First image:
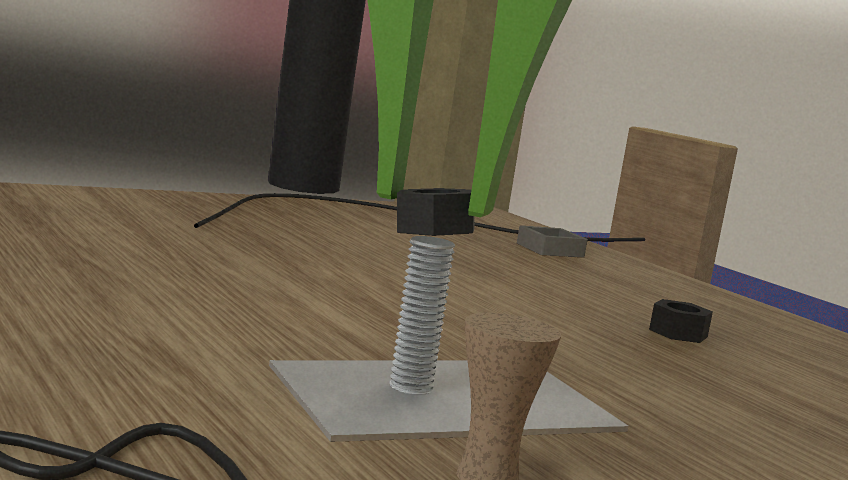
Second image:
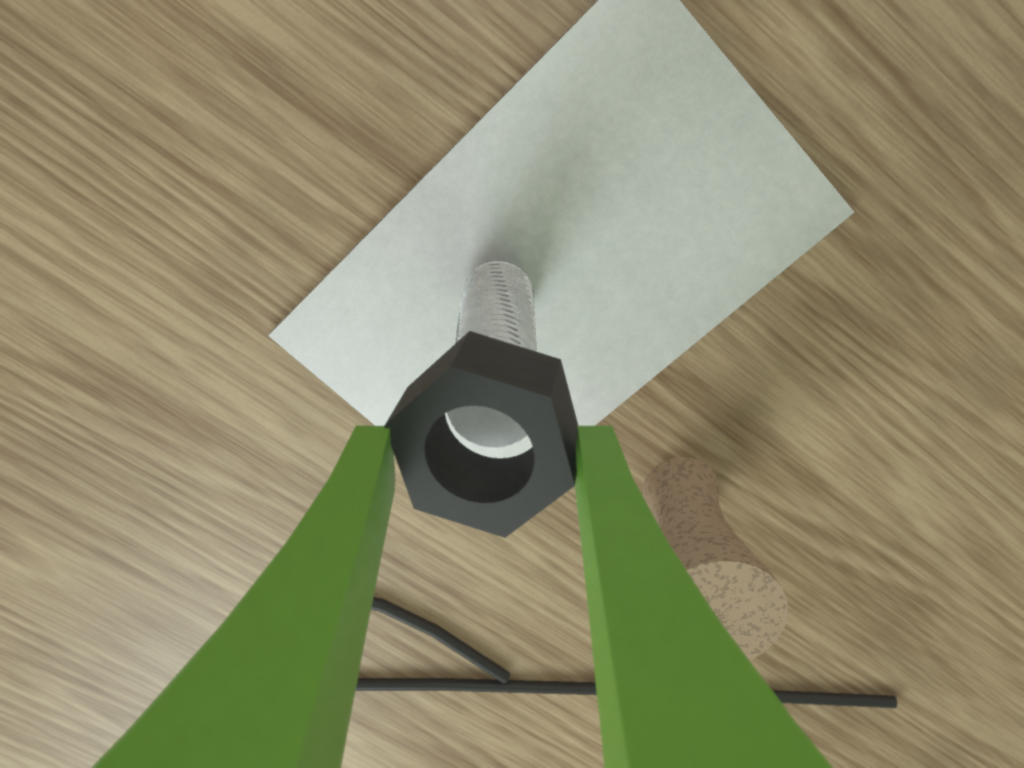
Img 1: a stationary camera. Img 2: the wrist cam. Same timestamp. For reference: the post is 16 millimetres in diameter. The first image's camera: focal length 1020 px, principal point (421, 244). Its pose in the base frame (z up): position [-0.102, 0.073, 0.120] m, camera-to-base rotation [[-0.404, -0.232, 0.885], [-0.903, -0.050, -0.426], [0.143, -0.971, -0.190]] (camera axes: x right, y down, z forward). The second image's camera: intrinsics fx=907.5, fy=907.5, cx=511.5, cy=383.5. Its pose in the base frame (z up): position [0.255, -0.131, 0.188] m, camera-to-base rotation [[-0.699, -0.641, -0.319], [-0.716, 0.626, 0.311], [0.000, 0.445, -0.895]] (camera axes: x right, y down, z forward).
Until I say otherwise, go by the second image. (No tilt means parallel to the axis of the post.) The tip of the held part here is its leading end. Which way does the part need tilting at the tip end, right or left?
Left
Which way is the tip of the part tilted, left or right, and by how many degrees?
Right, 9 degrees
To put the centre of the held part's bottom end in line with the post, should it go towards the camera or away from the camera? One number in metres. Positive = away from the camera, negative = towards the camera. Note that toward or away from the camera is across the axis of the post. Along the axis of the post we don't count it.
0.001
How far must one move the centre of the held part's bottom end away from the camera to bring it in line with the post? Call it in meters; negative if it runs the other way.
0.001
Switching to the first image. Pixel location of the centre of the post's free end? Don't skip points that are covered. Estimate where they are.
(433, 240)
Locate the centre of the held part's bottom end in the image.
(436, 230)
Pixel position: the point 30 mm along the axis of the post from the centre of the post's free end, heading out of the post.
(445, 154)
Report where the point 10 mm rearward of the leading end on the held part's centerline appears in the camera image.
(436, 201)
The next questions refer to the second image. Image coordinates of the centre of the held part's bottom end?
(495, 413)
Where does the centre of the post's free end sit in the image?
(493, 409)
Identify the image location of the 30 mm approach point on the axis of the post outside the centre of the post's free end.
(489, 513)
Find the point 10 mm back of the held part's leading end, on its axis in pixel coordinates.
(483, 443)
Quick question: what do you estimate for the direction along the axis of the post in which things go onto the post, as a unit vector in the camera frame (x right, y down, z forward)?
[0.00, -0.45, 0.90]
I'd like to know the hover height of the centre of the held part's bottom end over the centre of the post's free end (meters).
0.003
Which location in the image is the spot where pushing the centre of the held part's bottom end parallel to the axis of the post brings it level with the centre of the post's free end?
(495, 403)
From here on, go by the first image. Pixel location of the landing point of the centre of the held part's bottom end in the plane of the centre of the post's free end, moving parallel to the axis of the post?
(435, 240)
